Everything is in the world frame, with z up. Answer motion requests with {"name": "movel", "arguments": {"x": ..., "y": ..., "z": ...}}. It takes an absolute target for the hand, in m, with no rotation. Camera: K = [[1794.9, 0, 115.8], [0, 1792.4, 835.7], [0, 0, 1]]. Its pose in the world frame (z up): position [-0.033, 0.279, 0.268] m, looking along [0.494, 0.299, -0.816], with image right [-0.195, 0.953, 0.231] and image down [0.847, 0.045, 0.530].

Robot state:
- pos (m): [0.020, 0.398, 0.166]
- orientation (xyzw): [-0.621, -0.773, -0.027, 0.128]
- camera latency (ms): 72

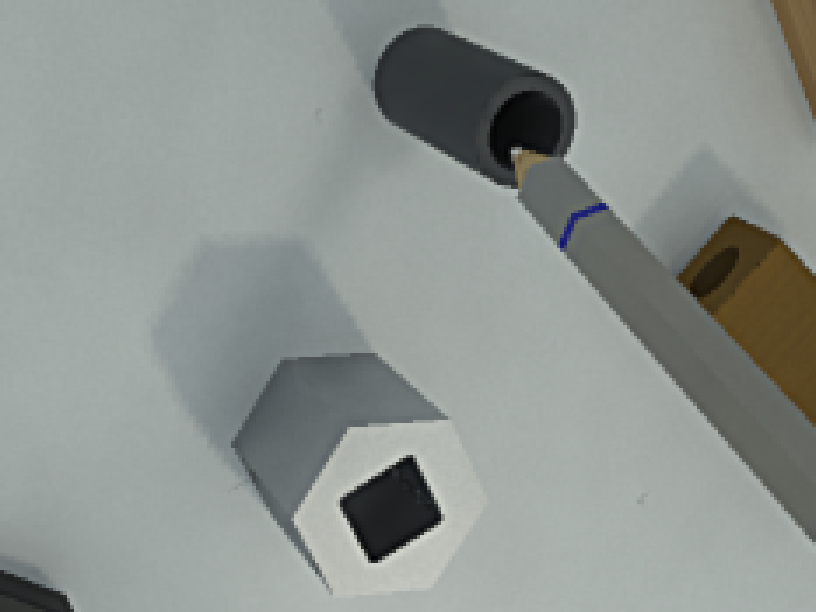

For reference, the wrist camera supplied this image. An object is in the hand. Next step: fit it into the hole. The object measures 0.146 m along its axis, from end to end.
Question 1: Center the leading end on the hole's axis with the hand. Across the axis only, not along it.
{"name": "movel", "arguments": {"x": 0.018, "y": 0.401, "z": 0.166}}
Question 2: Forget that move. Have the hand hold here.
{"name": "movel", "arguments": {"x": 0.020, "y": 0.398, "z": 0.166}}
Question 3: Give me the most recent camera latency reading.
72 ms
